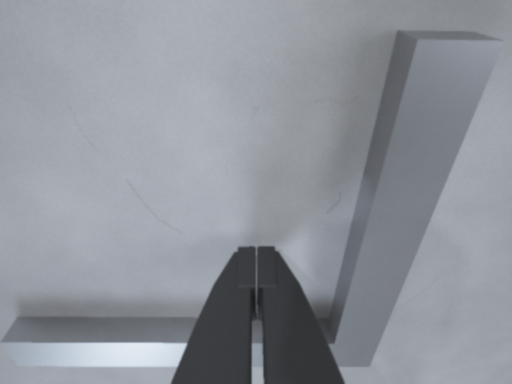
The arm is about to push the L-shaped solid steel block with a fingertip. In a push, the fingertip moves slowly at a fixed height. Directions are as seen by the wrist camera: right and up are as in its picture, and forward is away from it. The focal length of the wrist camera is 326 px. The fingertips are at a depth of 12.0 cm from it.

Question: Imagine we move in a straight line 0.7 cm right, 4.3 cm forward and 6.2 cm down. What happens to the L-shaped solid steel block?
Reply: It slides along with almost no turn.

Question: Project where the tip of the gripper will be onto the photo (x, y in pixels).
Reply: (269, 368)

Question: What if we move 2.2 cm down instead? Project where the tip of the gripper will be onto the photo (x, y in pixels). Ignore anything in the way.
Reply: (256, 324)
